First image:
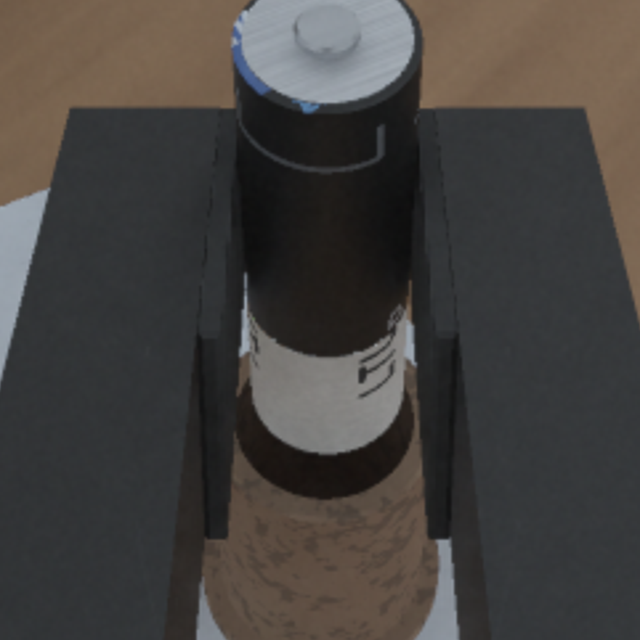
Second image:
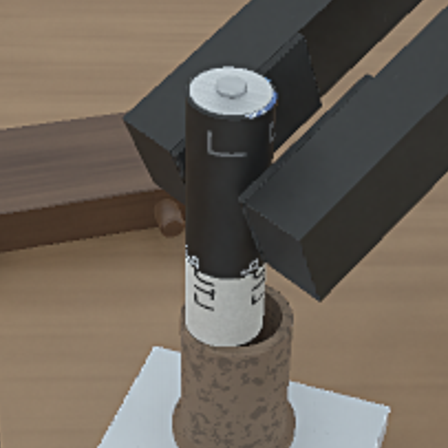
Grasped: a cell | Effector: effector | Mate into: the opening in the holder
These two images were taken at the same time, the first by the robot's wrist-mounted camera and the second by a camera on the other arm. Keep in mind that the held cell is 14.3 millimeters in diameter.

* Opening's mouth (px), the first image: (324, 417)
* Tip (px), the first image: (327, 388)
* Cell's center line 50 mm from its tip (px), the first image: (327, 36)
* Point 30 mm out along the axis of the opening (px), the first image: (329, 230)
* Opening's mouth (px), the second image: (237, 314)
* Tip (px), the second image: (224, 320)
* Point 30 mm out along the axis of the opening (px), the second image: (240, 185)
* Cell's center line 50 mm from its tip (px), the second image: (231, 90)
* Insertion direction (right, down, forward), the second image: [-0.06, 0.70, 0.71]
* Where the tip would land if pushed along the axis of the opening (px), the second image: (224, 321)
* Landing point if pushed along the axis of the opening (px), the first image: (327, 389)
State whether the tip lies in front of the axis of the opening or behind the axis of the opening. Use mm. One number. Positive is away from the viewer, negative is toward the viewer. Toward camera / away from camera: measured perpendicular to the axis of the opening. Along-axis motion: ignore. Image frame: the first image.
3
